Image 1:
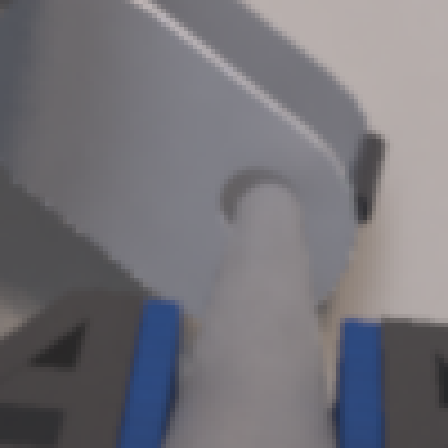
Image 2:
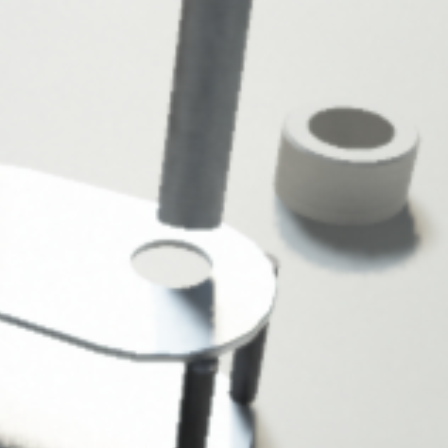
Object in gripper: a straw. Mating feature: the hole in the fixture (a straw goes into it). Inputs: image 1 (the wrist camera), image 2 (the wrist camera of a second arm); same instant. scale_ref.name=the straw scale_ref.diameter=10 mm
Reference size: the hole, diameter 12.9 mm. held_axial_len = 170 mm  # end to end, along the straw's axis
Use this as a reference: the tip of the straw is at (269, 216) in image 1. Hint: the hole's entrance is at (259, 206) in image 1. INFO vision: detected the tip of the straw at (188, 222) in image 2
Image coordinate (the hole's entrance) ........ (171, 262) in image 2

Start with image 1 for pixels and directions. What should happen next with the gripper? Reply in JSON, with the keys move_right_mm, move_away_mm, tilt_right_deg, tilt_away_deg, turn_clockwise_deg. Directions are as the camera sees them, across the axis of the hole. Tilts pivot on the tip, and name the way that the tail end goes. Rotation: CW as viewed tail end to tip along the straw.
{"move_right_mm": -1.9, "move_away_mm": 2.0, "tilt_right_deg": -1, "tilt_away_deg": 19, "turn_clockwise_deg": 0}

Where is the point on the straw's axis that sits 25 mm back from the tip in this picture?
(267, 235)

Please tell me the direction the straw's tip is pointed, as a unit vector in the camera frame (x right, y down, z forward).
[0.08, 0.05, 1.00]

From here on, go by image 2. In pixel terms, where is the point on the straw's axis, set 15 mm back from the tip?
(201, 124)

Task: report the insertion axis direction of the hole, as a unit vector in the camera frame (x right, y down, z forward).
[0.05, 0.78, 0.63]

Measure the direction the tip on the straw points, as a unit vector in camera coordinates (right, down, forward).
[-0.05, 0.94, 0.35]

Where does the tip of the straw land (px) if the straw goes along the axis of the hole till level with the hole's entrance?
(184, 256)

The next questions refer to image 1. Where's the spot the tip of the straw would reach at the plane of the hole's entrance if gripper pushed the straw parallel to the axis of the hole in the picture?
(275, 200)
